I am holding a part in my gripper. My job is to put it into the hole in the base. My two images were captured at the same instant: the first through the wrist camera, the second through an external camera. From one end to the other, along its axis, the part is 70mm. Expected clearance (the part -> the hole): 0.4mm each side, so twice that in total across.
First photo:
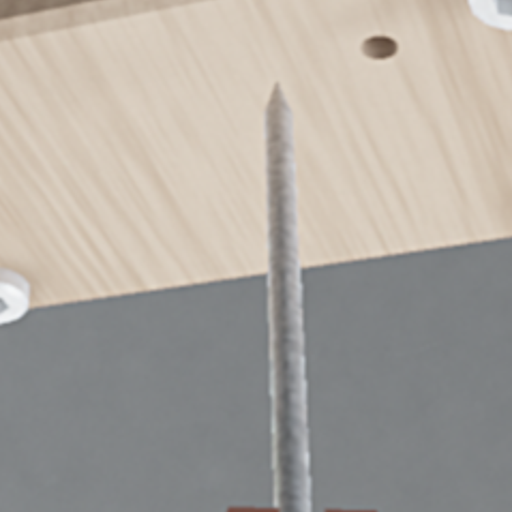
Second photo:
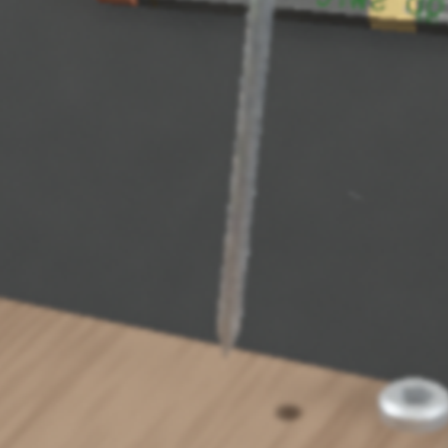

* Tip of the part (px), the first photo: (276, 83)
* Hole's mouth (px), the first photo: (379, 47)
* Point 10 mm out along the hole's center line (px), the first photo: (381, 152)
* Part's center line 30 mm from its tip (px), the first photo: (288, 408)
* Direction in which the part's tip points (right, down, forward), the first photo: [0.03, -0.73, 0.69]
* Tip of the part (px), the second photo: (225, 357)
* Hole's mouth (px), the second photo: (287, 412)
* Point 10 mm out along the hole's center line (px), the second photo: (287, 323)
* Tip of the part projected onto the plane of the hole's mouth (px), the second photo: (226, 386)
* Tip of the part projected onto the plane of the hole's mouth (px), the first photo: (277, 49)
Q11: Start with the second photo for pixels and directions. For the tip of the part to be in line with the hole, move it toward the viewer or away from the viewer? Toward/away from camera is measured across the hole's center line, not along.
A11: Toward
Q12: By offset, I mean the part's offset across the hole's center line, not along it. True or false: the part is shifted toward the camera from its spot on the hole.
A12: False
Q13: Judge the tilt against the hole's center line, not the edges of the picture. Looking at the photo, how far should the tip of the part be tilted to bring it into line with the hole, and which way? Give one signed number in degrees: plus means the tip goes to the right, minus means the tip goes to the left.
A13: 6°
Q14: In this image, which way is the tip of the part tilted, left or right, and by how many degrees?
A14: Left, 6 degrees
